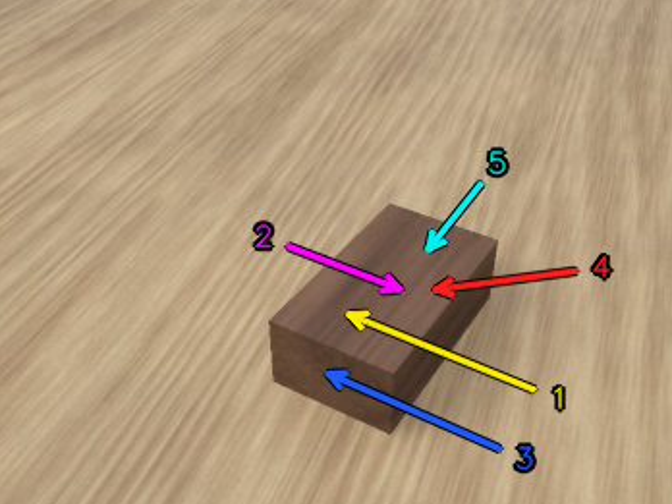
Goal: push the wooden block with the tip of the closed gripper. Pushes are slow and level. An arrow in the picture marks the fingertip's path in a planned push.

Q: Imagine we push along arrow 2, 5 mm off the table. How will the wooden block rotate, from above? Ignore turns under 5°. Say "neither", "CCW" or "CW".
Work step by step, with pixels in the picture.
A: The push goes from (288, 246) to (399, 289).
In the picture, it goes mostly right.
The center of mass is at (390, 308). Projected to the push's height, it's at (389, 320).
The push's line passes above the center of mass.
Pushing right, above the center of mass, turns it clockwise.
Answer: CW
